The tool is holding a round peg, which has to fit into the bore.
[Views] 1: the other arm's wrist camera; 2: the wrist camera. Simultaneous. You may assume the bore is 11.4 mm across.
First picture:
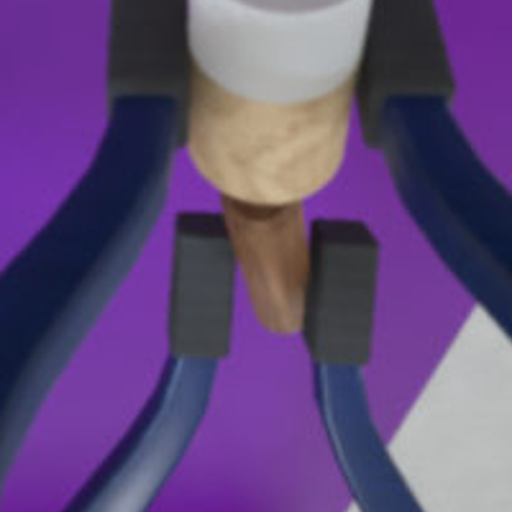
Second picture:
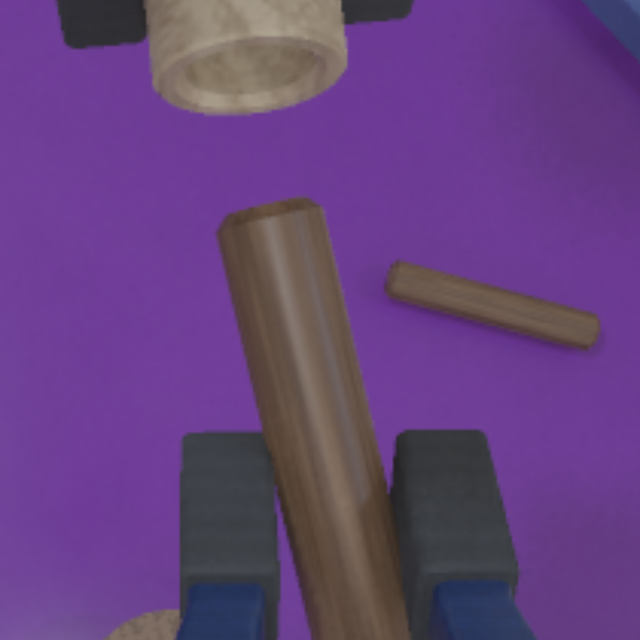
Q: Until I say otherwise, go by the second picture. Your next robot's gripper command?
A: Swing the round peg's rear end 7° left and 15° closer to the camera, pivoting on its leading end. Shift the round peg 0.0008 m closer to the camera. Then slide it straight in.
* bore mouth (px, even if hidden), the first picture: (264, 138)
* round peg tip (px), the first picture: (259, 191)
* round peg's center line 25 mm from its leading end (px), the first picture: (272, 254)
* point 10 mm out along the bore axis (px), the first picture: (259, 191)
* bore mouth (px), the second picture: (250, 78)
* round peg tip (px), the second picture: (265, 205)
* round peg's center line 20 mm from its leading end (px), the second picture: (319, 434)
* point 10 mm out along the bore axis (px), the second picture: (262, 188)
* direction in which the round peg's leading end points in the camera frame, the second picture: [-0.23, -0.97, -0.05]
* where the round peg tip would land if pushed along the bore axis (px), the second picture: (251, 81)
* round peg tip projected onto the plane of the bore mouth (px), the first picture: (265, 132)

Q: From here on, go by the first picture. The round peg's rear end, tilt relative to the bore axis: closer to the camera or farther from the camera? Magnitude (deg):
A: 16° farther

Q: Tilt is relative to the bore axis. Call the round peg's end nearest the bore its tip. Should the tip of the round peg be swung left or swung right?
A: It should be swung right.
